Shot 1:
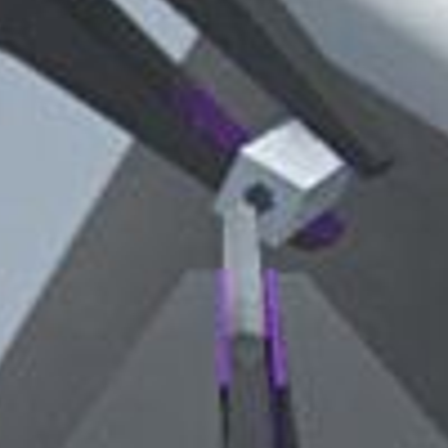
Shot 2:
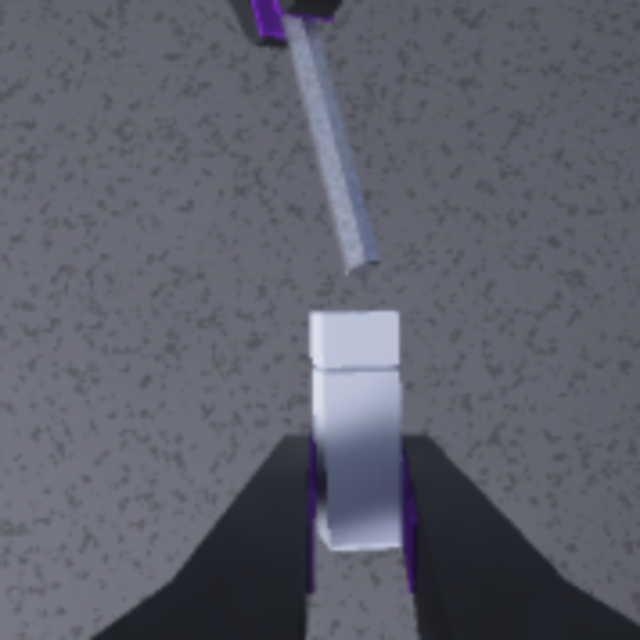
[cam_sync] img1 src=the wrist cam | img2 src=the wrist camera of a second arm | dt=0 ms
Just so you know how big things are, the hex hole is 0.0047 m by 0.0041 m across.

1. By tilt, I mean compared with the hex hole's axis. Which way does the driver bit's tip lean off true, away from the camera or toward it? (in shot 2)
Toward

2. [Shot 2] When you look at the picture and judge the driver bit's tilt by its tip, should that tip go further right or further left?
The tip should go further left.

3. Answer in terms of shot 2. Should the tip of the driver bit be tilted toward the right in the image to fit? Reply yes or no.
no

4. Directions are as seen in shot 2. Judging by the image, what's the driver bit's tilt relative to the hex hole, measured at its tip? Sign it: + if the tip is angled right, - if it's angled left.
12°

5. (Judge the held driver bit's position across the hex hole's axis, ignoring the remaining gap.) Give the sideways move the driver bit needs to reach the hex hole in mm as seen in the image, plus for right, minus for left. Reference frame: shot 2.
-1 mm

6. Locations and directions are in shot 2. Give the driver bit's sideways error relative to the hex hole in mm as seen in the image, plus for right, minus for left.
+1 mm
